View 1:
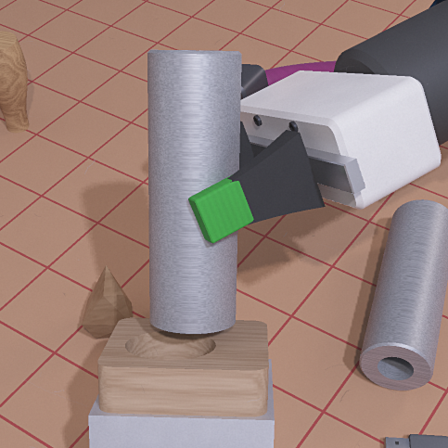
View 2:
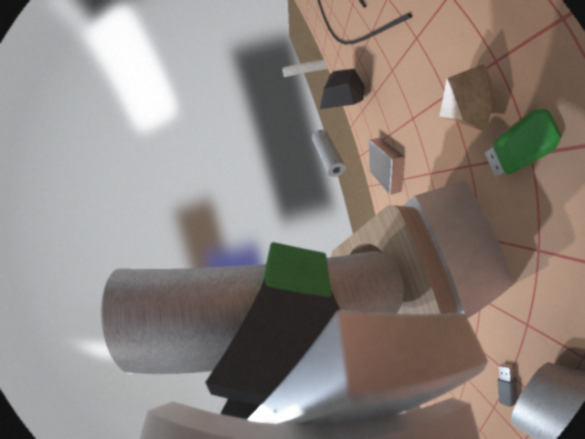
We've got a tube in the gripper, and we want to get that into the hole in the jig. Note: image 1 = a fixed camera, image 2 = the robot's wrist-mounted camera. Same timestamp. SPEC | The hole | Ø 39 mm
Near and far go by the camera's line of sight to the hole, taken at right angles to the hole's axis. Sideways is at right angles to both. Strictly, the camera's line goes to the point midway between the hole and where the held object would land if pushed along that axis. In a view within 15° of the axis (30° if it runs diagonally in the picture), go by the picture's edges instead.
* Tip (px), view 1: (192, 320)
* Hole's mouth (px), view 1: (170, 344)
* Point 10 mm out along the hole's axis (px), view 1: (170, 322)
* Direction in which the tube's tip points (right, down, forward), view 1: [-0.01, 0.95, 0.30]
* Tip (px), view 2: (374, 287)
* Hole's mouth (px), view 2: (366, 276)
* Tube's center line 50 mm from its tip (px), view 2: (284, 309)
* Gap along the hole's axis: 7.9 mm
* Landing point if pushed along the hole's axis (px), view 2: (384, 284)
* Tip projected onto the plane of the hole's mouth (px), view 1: (192, 337)
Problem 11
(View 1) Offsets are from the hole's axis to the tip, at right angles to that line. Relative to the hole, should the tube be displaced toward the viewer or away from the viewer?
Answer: Toward the viewer
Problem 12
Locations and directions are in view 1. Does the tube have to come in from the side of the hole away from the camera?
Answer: Yes
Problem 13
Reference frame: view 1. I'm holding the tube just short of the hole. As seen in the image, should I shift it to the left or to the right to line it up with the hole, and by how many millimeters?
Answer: To the left, 9.6 mm
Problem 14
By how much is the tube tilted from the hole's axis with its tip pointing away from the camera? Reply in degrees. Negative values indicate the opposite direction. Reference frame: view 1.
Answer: 1
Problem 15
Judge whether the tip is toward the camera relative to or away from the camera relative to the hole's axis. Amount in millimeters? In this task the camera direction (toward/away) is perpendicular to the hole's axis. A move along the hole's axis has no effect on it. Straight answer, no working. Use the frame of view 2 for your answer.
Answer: Toward, 12.2 mm
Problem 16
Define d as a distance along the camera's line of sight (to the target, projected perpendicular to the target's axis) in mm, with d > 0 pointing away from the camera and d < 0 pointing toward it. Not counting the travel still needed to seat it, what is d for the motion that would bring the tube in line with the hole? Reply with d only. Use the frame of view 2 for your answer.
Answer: 12.2
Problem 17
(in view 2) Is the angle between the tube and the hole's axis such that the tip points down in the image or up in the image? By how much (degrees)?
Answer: 0°
